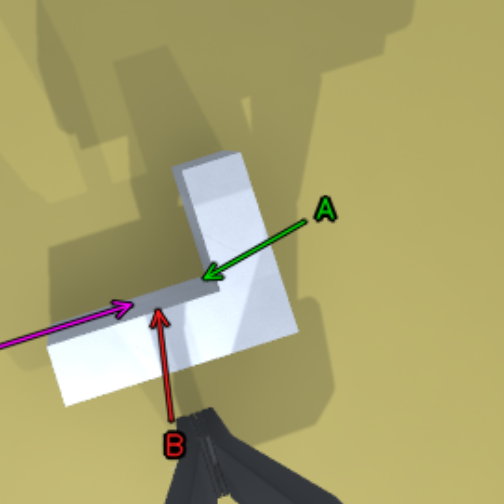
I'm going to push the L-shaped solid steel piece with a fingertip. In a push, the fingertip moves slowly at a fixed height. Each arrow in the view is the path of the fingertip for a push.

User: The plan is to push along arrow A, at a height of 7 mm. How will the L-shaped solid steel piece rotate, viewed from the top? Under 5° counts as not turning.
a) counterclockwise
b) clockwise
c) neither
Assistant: c
